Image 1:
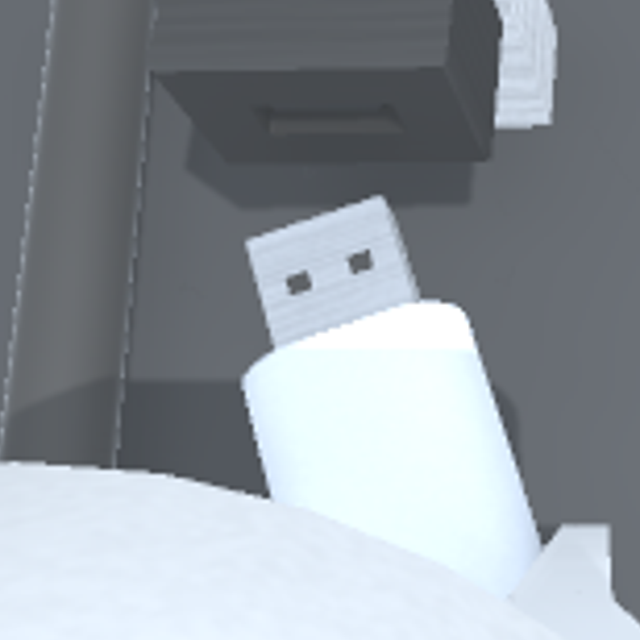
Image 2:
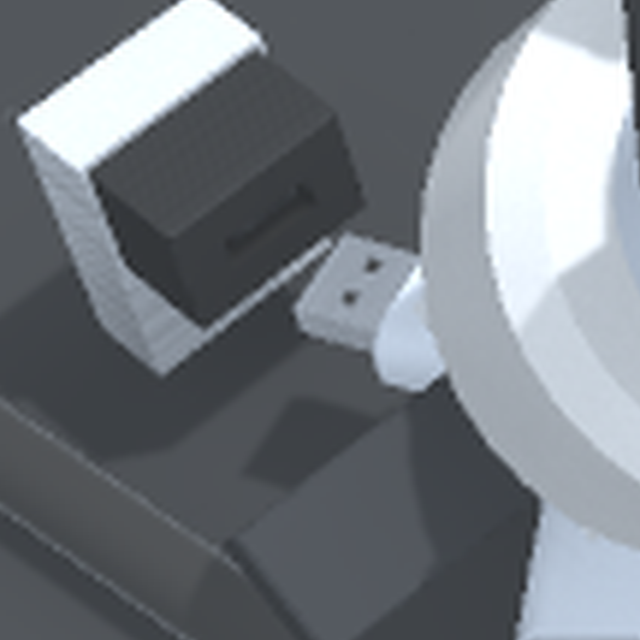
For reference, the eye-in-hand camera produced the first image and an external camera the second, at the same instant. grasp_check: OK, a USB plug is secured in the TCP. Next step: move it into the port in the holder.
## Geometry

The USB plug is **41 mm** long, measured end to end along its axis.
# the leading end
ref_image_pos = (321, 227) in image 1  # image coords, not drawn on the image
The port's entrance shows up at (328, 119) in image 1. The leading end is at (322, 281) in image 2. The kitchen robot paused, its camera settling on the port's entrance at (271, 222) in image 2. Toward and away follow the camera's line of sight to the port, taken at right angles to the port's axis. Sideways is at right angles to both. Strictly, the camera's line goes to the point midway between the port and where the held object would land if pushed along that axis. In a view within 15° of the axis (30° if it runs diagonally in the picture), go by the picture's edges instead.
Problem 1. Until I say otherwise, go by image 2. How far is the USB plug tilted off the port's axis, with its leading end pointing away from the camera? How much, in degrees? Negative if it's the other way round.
-8
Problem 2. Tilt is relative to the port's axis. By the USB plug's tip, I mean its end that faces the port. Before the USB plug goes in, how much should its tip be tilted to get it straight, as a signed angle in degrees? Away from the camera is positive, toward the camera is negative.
+8°
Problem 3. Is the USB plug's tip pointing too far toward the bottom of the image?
Yes
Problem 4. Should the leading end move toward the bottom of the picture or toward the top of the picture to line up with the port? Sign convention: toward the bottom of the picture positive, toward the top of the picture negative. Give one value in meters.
-0.002
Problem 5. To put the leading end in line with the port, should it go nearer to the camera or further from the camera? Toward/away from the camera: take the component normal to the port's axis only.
nearer
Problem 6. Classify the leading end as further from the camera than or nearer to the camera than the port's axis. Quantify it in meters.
0.003 m further
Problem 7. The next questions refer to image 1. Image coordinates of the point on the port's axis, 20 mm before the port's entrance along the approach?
(299, 333)
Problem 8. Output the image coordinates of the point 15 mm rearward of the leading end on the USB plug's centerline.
(365, 379)
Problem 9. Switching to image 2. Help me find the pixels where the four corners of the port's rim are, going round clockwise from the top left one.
(223, 240), (308, 176), (317, 204), (234, 268)
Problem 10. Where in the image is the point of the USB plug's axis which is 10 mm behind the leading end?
(398, 304)
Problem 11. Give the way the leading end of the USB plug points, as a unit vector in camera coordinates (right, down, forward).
[-0.92, -0.26, 0.30]
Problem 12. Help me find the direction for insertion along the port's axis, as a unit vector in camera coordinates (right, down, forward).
[-0.72, -0.51, 0.48]
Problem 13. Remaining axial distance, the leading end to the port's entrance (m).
0.009 m
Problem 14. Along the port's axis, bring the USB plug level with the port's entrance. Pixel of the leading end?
(273, 242)
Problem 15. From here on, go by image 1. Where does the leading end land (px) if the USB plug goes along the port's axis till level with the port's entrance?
(333, 136)
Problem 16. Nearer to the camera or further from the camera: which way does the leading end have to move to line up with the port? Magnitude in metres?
0.003 m nearer
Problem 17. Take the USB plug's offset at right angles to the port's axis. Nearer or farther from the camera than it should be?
farther
